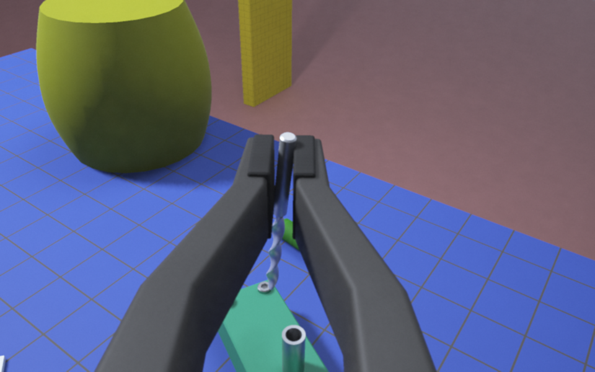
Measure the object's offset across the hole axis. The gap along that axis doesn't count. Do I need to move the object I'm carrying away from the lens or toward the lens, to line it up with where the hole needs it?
I need to move it toward the lens.

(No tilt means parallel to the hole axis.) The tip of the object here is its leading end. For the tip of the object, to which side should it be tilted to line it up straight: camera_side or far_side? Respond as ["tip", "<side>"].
["tip", "camera_side"]

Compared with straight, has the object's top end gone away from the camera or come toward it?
Toward

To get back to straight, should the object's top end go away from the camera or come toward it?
Away

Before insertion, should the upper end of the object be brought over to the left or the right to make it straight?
left

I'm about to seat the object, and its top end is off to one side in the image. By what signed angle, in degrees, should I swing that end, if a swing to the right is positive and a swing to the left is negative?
-5°

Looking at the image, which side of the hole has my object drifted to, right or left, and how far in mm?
Left, 9 mm

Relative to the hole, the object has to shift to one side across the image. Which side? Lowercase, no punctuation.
right

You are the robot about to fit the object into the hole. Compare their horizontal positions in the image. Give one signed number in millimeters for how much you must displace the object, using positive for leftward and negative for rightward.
-9 mm
